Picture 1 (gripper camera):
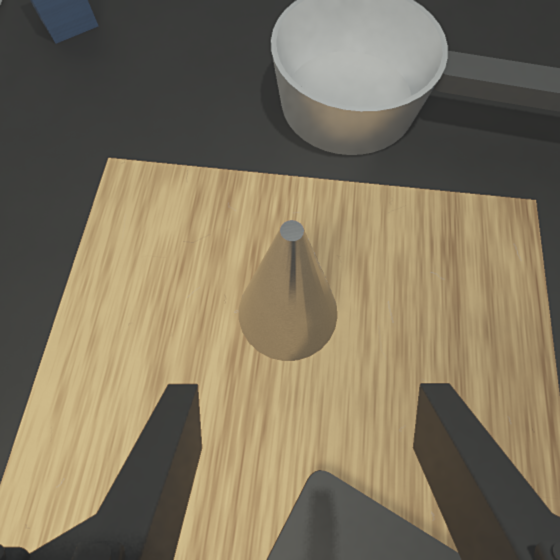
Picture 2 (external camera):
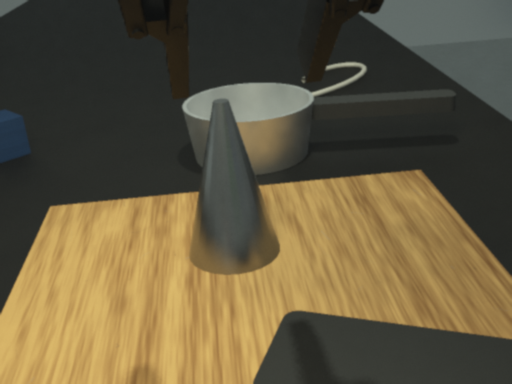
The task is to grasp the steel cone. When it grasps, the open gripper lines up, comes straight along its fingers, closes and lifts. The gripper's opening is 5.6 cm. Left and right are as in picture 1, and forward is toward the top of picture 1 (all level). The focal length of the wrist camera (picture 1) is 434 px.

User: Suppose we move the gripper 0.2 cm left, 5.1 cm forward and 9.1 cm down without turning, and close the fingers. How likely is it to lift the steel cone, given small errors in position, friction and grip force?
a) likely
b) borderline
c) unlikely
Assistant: c
